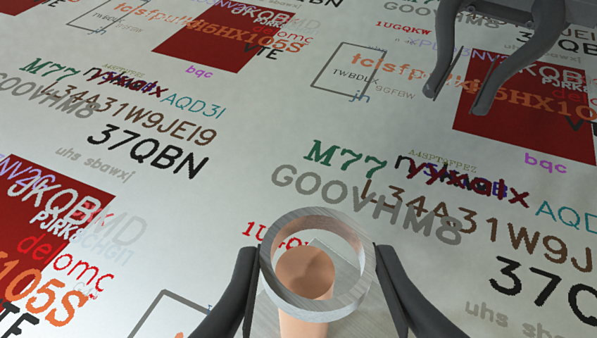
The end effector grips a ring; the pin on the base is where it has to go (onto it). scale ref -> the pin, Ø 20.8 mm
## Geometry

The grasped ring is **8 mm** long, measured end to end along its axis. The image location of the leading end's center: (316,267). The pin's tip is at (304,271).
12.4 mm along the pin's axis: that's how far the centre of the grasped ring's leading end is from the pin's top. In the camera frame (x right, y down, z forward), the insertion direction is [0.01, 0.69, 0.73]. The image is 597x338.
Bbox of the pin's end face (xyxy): [275, 245, 335, 300]
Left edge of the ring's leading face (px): (261,263)
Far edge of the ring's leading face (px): (317,220)
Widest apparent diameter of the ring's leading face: 111 px
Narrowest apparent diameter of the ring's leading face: 101 px
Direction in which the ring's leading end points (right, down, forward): [-0.02, 0.67, 0.74]
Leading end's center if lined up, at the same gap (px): (305,252)
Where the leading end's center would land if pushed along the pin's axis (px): (314,285)
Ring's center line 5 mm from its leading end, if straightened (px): (316,258)

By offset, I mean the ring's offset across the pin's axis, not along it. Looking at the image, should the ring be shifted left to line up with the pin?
Yes

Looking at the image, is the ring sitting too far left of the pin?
No

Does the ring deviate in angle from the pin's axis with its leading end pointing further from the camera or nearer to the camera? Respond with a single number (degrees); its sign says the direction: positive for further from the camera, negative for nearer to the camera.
+1

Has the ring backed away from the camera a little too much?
No

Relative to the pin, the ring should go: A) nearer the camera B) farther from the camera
B

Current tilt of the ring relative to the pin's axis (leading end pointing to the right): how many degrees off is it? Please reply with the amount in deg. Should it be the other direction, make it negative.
-1
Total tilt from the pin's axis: 2°
